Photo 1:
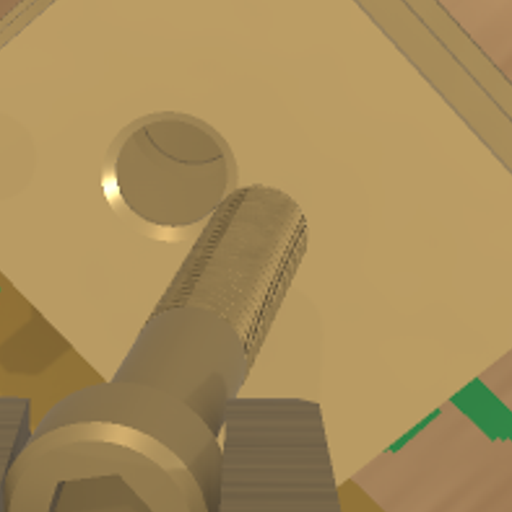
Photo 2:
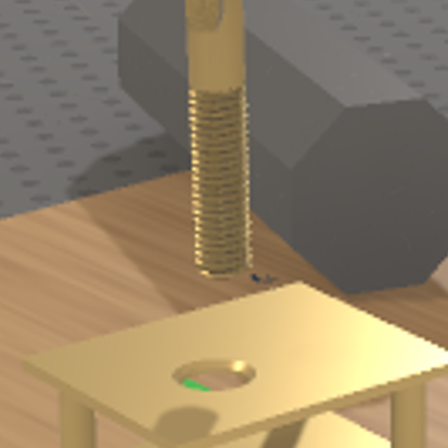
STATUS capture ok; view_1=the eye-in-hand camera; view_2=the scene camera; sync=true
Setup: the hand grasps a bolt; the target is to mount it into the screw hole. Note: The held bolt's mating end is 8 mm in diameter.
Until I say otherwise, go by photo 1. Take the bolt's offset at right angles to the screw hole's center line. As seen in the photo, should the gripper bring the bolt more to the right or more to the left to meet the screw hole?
It should bring it more to the left.
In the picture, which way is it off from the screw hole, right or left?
right
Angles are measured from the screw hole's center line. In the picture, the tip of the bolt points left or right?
right
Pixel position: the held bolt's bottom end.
(260, 230)
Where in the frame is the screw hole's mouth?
(170, 177)
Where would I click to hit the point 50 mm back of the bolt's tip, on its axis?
(118, 493)
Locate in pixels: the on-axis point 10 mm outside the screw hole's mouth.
(156, 213)
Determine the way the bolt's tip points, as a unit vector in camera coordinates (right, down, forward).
[0.15, -0.25, 0.96]
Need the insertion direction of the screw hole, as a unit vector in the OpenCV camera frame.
[0.05, -0.26, 0.96]
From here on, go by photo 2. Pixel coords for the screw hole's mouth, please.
(214, 374)
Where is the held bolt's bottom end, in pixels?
(223, 267)
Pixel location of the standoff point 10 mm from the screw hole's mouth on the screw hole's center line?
(213, 307)
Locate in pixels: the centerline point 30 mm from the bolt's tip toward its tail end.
(216, 70)
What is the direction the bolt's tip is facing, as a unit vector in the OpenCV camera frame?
[0.00, 0.94, 0.34]
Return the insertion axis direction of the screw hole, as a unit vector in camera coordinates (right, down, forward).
[-0.01, 0.97, 0.25]
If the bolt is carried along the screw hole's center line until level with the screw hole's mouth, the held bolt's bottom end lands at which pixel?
(224, 351)
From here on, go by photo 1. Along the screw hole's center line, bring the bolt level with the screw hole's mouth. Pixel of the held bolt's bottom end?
(271, 182)
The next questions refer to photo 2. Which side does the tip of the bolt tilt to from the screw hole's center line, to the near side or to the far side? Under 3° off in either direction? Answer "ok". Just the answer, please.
far side
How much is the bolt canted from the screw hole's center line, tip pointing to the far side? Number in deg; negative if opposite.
5.4
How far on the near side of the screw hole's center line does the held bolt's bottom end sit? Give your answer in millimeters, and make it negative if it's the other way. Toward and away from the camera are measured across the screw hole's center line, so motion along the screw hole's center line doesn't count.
-8.5
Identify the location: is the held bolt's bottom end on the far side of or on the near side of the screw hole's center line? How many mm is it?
far side, 8.5 mm
